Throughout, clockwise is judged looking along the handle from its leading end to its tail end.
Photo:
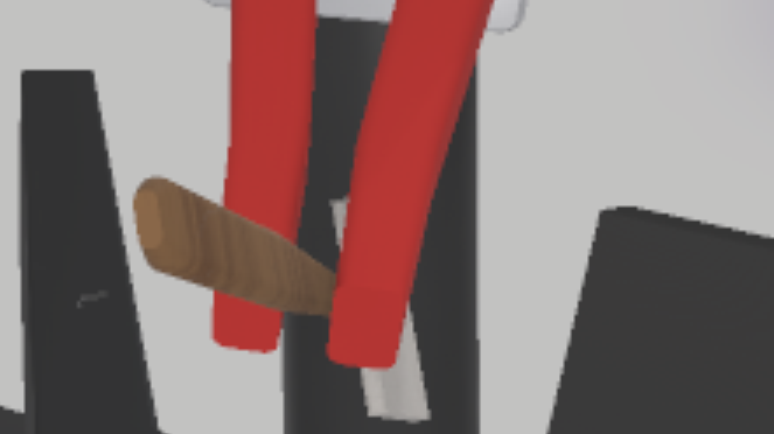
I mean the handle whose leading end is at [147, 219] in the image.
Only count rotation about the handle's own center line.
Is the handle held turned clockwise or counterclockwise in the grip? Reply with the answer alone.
counterclockwise
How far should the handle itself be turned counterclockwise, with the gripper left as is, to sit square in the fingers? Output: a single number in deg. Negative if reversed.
-17.5
